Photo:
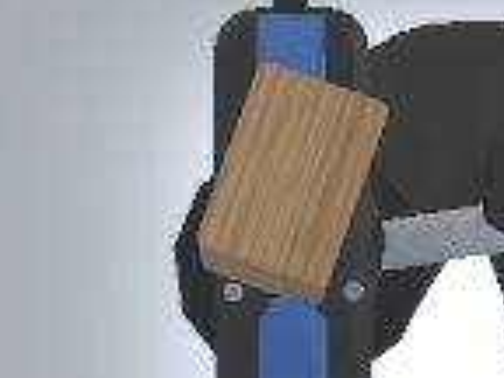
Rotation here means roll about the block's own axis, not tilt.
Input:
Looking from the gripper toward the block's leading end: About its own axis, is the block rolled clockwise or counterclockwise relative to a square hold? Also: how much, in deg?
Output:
20° counterclockwise

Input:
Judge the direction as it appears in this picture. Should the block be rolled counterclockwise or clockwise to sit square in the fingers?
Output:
Counterclockwise
